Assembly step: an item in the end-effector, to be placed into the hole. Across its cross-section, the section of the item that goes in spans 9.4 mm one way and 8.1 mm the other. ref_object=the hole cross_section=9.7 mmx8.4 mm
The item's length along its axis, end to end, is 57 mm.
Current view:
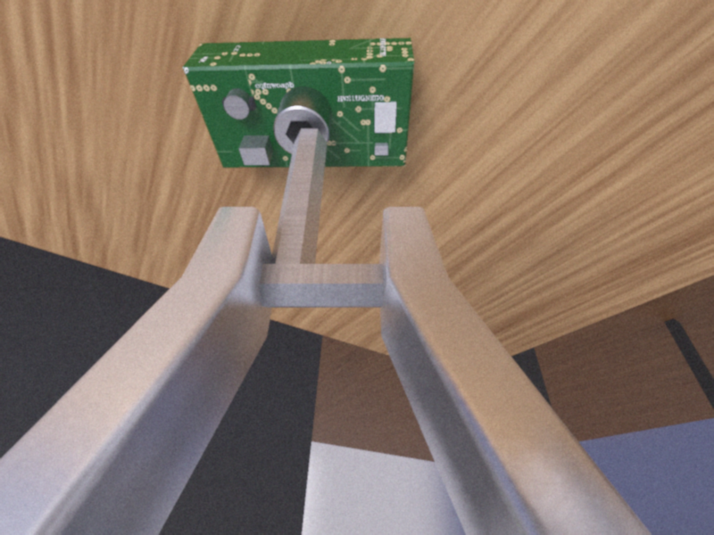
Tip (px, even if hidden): (311, 140)
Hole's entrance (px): (301, 134)
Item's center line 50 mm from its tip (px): (290, 277)
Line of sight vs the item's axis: 32°
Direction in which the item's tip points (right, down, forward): [0.00, -0.78, 0.63]
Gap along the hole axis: 3.3 mm
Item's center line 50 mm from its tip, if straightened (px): (282, 280)
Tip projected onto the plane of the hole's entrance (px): (312, 134)
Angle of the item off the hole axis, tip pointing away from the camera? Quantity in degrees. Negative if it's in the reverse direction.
+2
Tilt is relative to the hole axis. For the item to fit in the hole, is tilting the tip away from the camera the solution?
No
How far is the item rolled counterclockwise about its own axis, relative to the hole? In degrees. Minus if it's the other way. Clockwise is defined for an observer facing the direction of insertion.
-2
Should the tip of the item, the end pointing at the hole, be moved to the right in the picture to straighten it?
Yes
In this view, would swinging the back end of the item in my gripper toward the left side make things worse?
No
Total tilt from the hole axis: 2°
